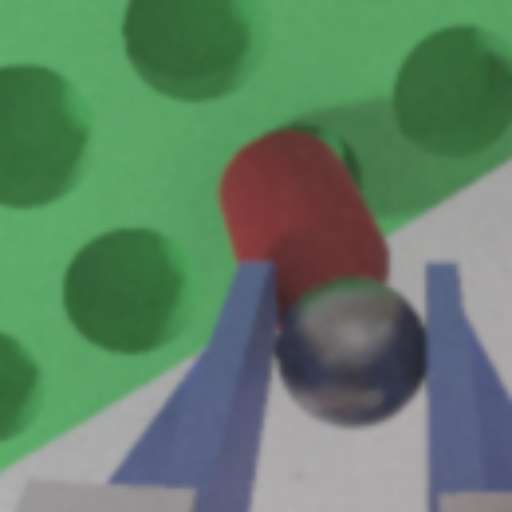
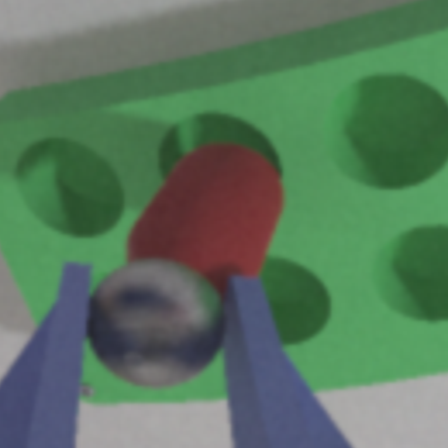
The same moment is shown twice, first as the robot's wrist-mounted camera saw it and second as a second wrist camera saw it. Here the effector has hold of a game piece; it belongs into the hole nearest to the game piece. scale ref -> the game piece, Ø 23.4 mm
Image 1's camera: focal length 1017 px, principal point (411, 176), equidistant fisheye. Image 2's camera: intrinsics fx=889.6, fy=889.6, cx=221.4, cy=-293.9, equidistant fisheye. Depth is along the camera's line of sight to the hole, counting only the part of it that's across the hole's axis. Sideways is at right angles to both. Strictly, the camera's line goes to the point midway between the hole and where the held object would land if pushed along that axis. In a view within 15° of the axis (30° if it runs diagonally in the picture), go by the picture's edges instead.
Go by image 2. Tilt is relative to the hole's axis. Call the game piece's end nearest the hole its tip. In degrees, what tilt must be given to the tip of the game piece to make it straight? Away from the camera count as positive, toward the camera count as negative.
-6°
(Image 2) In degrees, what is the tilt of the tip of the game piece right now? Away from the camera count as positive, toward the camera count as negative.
+6°
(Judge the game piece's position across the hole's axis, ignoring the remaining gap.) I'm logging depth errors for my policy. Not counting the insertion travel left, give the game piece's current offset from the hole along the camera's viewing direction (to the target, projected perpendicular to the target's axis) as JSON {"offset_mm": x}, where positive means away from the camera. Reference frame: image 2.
{"offset_mm": 1.7}
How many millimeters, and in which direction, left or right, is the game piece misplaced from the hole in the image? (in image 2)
3.9 mm, right
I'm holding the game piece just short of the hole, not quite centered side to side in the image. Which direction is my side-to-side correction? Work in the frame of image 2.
Leftward.
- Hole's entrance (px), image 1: (295, 192)
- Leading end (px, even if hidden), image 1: (282, 189)
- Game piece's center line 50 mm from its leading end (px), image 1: (351, 350)
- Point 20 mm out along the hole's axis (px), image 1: (321, 233)
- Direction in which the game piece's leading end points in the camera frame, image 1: [-0.29, -0.43, 0.85]
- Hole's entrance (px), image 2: (219, 168)
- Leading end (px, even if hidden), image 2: (226, 193)
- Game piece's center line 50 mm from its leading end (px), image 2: (156, 321)
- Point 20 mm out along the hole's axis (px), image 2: (191, 216)
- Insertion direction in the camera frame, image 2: [0.25, 0.01, 0.97]
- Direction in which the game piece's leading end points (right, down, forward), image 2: [0.22, 0.11, 0.97]
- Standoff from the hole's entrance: 4.8 mm
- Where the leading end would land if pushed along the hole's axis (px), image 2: (232, 182)
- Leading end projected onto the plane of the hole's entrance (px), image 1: (277, 180)
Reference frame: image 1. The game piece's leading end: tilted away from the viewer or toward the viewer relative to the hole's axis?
Toward
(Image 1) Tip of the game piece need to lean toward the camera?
No
